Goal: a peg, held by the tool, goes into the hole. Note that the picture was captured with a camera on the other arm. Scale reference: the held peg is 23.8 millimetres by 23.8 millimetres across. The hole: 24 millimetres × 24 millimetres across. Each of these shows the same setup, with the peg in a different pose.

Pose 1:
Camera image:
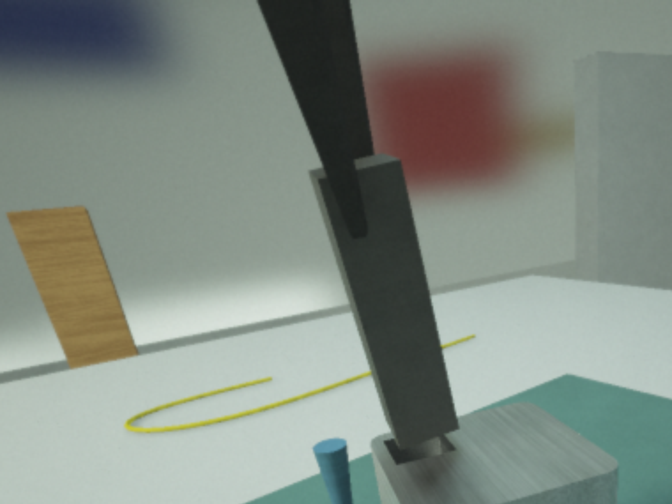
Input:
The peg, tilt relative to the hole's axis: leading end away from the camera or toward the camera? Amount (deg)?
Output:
Away, 10°
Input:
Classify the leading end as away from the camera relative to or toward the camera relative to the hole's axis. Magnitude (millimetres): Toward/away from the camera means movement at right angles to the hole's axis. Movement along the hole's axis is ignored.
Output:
Away, 1 mm
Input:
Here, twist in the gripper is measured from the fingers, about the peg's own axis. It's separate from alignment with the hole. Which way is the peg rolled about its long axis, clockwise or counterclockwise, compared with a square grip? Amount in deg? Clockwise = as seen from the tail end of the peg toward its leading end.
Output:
Counterclockwise, 21°
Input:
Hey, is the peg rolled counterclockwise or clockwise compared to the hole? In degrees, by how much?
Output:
Clockwise, 1°
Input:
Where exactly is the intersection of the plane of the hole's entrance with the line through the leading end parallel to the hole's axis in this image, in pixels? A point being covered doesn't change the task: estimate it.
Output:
(424, 443)

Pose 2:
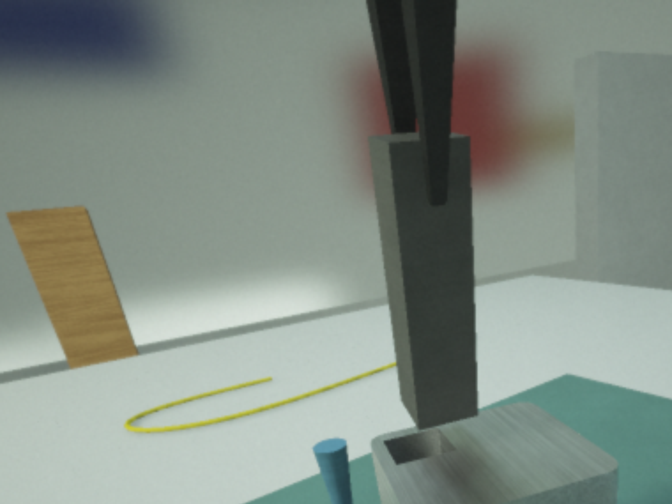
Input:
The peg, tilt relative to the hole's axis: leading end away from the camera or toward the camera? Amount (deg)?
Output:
Away, 10°
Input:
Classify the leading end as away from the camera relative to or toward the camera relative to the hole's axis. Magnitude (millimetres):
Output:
Away, 2 mm
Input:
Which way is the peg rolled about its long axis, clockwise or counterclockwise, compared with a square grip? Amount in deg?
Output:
0°
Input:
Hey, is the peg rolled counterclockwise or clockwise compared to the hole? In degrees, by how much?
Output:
Counterclockwise, 1°
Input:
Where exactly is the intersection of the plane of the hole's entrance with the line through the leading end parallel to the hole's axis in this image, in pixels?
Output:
(442, 439)

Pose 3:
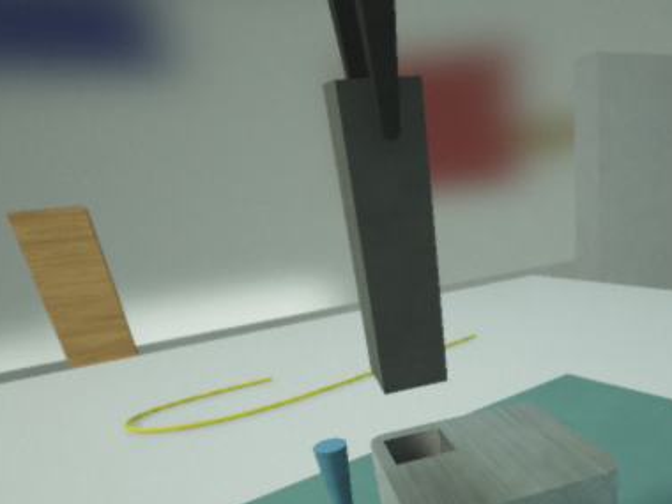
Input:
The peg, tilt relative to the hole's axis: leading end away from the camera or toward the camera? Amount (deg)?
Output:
Away, 8°
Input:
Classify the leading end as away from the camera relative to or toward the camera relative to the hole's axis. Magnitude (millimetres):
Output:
Away, 2 mm
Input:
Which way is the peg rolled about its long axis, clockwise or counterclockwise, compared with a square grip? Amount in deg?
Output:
0°
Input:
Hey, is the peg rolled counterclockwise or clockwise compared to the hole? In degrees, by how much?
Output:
0°
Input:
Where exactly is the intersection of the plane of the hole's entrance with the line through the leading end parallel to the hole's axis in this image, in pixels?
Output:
(418, 443)

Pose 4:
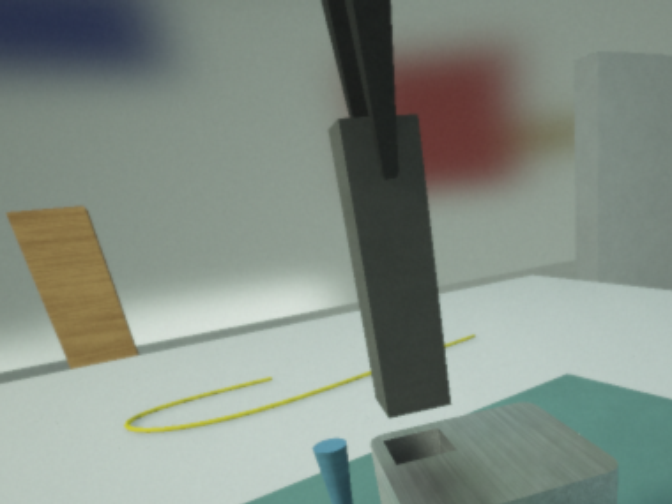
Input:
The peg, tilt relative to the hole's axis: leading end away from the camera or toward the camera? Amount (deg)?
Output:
0°
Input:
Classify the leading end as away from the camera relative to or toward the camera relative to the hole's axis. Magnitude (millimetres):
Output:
0 mm
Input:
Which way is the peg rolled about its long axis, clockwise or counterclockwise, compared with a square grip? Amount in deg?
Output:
0°
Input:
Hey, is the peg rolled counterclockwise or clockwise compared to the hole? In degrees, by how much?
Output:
0°
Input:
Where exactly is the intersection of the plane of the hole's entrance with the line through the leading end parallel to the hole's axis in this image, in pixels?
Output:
(418, 445)

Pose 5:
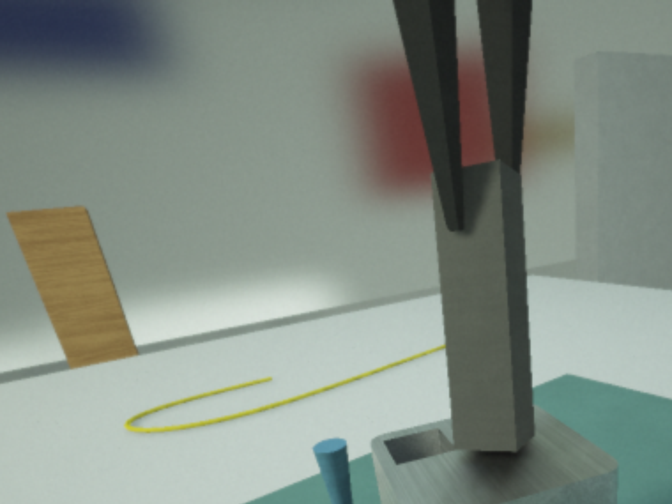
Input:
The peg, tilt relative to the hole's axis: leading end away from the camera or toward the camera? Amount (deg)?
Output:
Toward, 12°
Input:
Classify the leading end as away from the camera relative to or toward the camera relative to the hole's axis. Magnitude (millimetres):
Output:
Toward, 12 mm
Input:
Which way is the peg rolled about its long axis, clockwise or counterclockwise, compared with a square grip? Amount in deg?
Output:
Counterclockwise, 17°
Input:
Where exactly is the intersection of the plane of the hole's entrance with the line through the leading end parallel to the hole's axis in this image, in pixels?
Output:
(496, 450)

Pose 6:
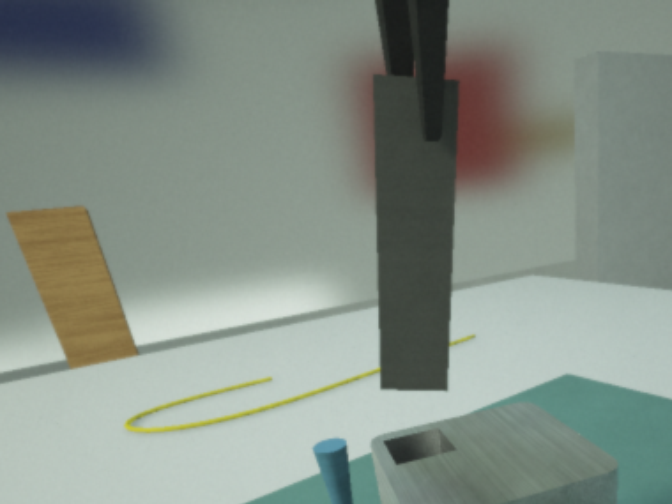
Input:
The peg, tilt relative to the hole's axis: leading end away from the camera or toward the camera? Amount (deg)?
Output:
Away, 3°
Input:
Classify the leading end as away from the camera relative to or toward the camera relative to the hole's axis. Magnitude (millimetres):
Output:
Toward, 1 mm
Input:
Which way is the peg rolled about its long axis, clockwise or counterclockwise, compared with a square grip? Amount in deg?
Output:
Clockwise, 16°
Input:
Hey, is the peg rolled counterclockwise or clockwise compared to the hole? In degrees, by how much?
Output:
Clockwise, 16°
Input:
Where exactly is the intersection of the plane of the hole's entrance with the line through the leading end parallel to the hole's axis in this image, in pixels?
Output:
(424, 445)

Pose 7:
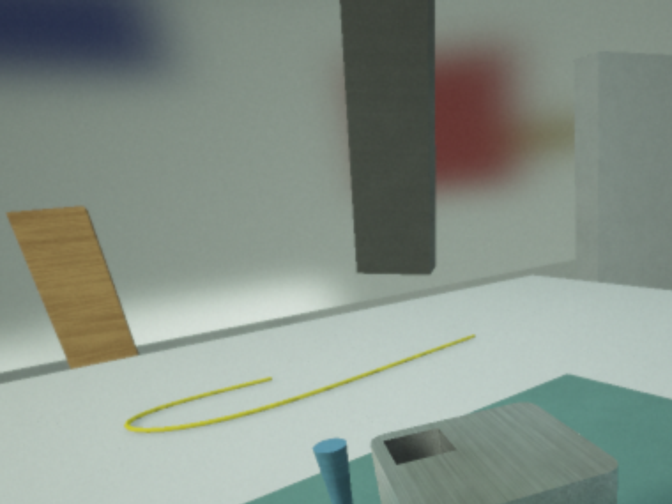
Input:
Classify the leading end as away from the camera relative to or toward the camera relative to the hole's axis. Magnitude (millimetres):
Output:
Toward, 1 mm
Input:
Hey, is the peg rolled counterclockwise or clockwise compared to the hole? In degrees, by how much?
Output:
Clockwise, 22°
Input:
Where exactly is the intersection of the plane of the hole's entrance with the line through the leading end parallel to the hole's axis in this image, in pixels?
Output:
(423, 445)

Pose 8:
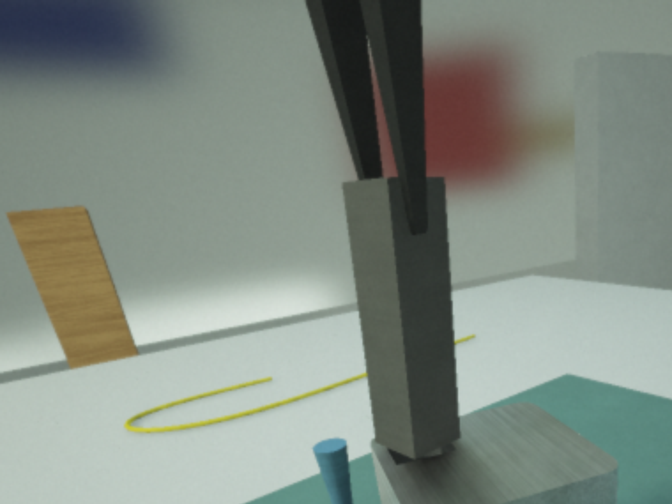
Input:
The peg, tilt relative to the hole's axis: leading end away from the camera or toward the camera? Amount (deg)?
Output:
Toward, 1°
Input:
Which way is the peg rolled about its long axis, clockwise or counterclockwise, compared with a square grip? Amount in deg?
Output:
Counterclockwise, 14°
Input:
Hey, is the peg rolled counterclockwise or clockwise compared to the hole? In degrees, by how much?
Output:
Counterclockwise, 26°
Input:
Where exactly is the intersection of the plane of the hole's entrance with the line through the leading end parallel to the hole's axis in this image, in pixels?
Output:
(418, 445)
